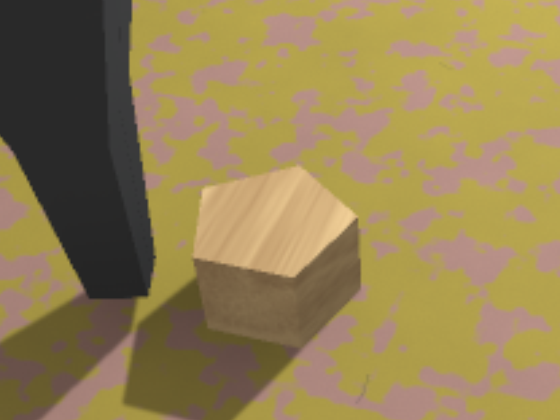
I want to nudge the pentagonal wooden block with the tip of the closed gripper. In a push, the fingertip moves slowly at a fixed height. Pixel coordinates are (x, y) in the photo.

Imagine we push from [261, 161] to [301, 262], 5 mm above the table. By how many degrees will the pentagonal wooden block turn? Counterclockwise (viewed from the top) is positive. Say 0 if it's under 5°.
-22
